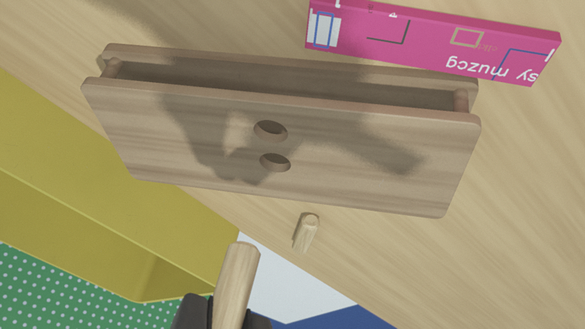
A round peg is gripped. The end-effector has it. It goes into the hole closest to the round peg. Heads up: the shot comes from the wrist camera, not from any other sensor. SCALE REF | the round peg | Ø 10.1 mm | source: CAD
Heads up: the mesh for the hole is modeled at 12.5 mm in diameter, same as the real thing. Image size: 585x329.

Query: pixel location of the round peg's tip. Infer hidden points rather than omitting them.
x=245, y=245

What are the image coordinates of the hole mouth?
x=270, y=131

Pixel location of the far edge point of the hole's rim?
x=268, y=142

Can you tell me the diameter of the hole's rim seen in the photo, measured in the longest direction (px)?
35 px

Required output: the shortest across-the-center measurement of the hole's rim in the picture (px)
22 px

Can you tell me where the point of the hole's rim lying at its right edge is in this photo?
x=287, y=136

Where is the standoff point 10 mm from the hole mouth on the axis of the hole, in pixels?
x=264, y=154

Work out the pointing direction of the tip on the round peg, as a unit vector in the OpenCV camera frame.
[0.21, -0.83, 0.52]

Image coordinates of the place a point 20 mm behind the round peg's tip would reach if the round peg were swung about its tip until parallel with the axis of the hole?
x=228, y=312

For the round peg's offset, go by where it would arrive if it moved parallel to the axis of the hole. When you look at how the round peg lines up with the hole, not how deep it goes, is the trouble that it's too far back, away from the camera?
No

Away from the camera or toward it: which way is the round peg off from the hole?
toward

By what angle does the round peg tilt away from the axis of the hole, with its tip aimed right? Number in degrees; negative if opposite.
1.1

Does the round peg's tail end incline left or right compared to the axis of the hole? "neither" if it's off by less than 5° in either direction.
neither

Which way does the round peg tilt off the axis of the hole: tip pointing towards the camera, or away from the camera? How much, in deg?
Towards, 3.4°

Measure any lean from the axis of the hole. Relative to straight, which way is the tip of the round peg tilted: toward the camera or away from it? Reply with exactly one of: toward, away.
toward

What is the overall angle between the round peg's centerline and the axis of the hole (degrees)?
3.6°
